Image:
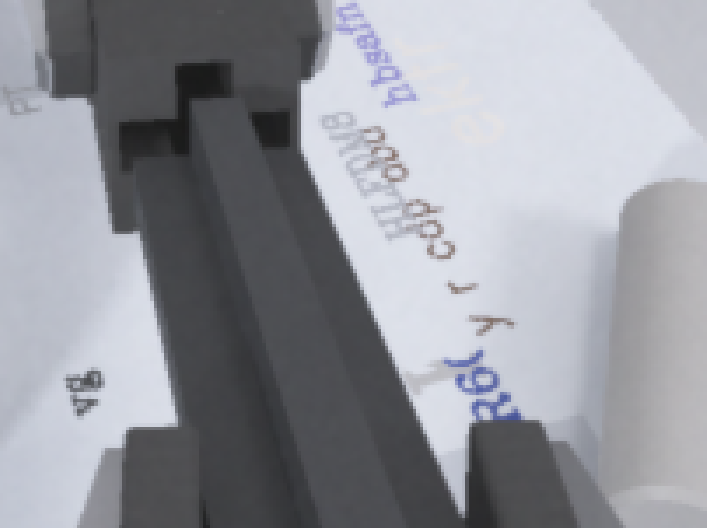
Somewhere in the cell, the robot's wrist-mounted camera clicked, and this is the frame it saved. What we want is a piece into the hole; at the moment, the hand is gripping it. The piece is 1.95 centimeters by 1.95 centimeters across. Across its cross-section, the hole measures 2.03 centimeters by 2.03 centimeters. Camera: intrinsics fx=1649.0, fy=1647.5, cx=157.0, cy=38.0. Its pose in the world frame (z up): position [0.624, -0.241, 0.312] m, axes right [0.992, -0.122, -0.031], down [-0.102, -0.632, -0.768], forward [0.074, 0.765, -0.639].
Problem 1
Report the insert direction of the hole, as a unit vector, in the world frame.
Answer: [0.00, 0.95, -0.31]
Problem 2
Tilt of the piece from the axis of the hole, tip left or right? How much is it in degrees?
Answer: 0 degrees
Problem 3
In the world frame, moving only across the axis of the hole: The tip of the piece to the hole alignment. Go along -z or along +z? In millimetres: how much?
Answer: +z, 2.0 mm
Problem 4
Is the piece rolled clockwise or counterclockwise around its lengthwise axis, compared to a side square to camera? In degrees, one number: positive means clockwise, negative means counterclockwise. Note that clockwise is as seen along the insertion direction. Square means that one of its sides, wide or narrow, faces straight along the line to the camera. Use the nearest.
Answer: 15
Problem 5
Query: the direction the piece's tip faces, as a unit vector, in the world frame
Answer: [0.00, 0.95, -0.31]
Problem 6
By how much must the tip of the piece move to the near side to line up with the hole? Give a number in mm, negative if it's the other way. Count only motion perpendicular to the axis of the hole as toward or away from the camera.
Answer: 2.1
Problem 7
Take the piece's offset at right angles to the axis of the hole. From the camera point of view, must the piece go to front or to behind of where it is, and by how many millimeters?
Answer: To front, 2.1 mm
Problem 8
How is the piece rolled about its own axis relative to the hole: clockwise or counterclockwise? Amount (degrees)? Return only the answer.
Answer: 0 degrees
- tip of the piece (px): [217, 175]
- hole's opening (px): [205, 142]
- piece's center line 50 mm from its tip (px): [297, 429]
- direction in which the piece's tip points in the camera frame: [-0.11, -0.36, 0.93]
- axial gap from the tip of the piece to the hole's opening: 5.0 mm
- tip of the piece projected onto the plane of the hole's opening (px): [211, 157]
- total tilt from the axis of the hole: 0 degrees
